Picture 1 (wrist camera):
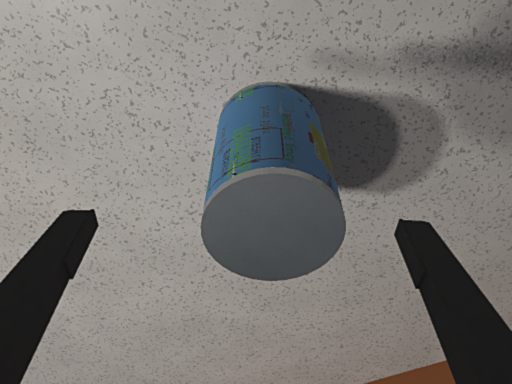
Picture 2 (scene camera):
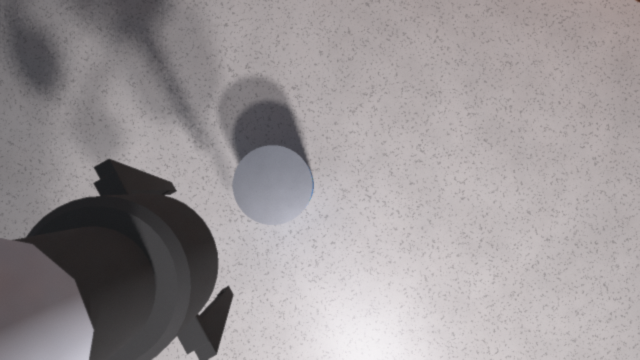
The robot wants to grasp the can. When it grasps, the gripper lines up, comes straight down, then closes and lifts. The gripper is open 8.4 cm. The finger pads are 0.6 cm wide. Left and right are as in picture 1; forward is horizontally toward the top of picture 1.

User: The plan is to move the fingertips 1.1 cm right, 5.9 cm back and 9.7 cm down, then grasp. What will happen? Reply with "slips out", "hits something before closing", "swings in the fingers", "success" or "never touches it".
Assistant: success

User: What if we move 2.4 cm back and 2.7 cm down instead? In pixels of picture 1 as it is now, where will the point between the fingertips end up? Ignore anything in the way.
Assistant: (250, 221)

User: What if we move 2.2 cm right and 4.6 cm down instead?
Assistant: (308, 140)

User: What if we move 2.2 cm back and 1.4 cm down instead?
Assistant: (249, 242)

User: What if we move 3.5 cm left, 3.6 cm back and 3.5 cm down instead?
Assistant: (165, 232)

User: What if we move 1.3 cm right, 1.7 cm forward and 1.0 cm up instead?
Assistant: (299, 196)

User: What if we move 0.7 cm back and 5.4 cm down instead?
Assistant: (250, 144)

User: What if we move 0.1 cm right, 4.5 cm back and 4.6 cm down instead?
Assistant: (253, 228)
